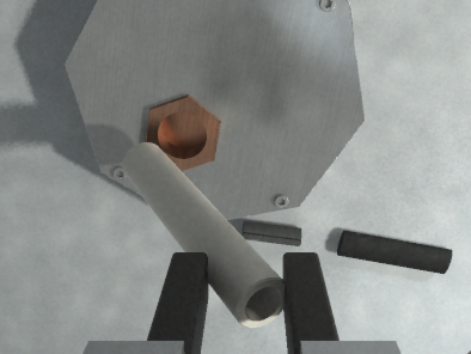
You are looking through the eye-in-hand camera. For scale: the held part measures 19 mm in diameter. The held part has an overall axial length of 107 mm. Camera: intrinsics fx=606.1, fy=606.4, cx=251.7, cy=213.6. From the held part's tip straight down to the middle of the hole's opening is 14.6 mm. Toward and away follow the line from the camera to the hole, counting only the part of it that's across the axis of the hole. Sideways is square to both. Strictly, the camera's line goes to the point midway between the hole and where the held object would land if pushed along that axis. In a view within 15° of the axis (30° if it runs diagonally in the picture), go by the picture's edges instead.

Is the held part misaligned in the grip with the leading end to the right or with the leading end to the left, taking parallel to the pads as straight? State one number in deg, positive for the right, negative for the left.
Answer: -29

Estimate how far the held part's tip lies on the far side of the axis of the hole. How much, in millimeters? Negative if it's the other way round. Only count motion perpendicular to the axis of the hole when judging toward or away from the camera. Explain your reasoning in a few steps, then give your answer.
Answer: Leading end at (143, 162), hole at (182, 135)
Gap along the axis ≈ 14.6 mm
Pushed straight in, it lands at (148, 150)
Its miss has a component of 26.4 px further from the camera
Scale that way ≈ 2.05 px/mm
Offset = 26.4 / 2.05 = 12.9 mm
So: 12.9

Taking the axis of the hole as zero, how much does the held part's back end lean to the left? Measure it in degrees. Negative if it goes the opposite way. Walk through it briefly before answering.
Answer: Leading end at (143, 162)
50 mm back along its center line: (189, 216)
If it were straight, that would be at (121, 211)
The difference has a component of 65.6 px to the right
At about 2.72 px/mm, that's 65.6 / 2.72 = 24.1 mm
Its back end leans asin(24.1 / 50) = 29° that way, so its leading end points to the left
So: -29
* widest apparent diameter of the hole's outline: 49 px
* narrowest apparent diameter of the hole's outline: 46 px
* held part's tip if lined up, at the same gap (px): (178, 146)
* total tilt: 29 degrees
